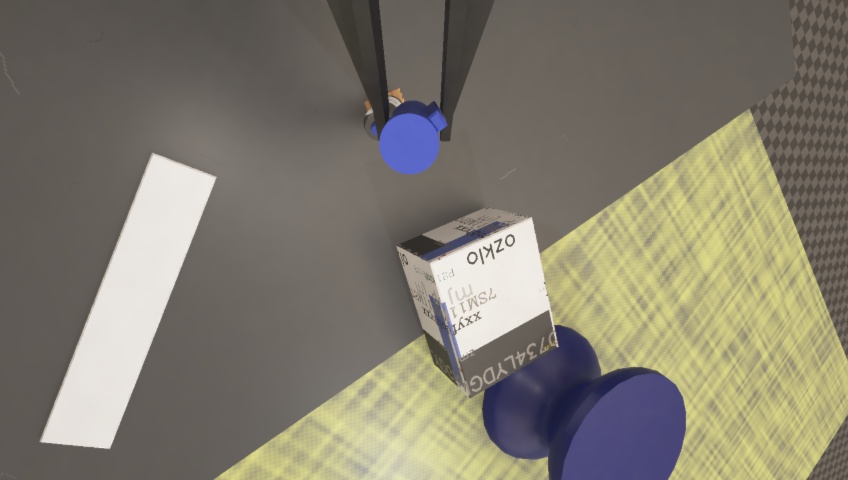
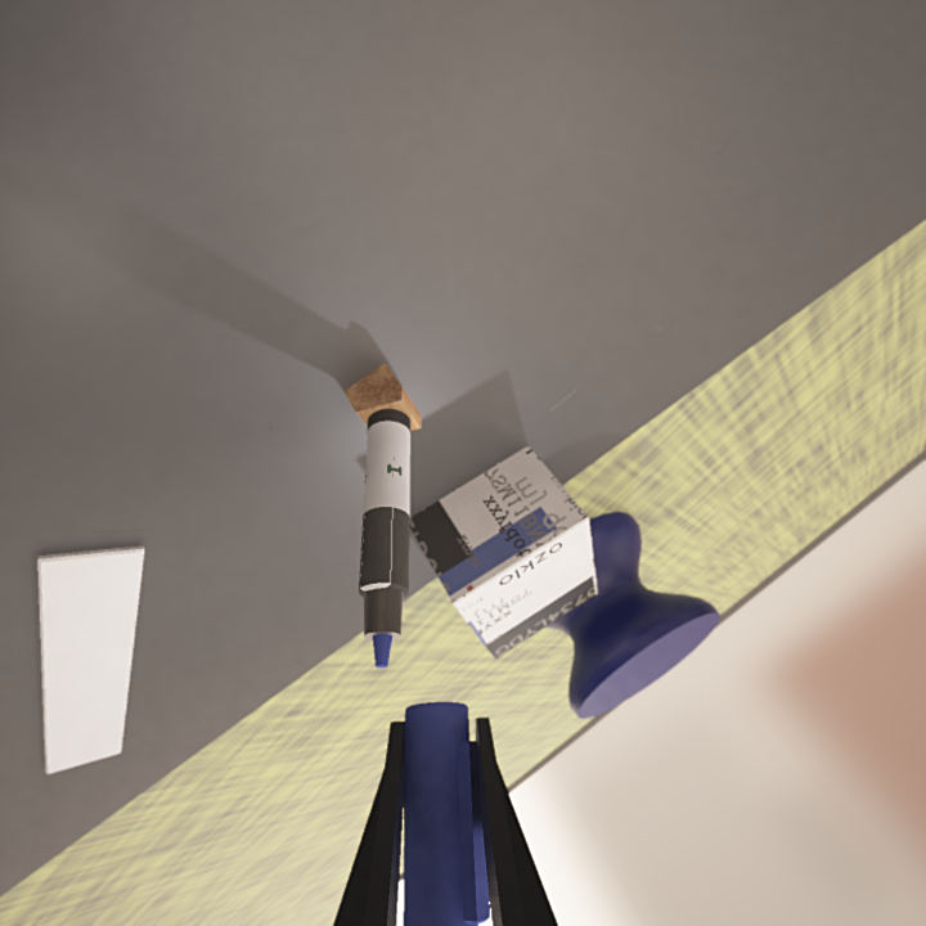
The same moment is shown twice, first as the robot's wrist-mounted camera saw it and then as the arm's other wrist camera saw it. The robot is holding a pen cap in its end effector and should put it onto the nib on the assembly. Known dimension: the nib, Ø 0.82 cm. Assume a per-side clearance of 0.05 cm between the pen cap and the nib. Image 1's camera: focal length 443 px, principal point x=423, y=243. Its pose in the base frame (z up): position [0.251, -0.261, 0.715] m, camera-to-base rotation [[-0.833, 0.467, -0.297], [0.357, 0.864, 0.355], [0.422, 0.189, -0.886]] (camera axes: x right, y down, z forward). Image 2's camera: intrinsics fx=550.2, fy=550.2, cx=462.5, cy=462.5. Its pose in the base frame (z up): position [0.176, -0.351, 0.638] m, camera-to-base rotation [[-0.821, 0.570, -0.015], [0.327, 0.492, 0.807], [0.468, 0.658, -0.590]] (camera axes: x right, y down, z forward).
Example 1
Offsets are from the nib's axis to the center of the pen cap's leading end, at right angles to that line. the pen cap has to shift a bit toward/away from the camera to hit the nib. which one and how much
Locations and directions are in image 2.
away, 3.4 mm
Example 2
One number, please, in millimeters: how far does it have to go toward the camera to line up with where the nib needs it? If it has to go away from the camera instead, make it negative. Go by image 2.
-3.4 mm
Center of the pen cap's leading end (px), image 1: x=412, y=123
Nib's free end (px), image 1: x=375, y=130
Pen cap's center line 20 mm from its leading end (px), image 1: x=410, y=135
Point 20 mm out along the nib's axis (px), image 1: x=367, y=142
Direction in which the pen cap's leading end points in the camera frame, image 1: [0.00, -0.38, 0.93]
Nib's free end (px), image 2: x=381, y=666
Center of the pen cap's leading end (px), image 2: x=436, y=706
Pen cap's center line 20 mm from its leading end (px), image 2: x=439, y=837
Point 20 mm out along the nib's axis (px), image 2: x=377, y=784
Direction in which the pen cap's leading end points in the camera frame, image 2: [-0.05, -0.84, 0.53]
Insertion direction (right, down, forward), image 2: [-0.05, -0.84, 0.53]
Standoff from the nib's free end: 8.2 mm
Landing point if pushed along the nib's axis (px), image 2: x=435, y=661
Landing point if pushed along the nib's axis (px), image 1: x=413, y=120
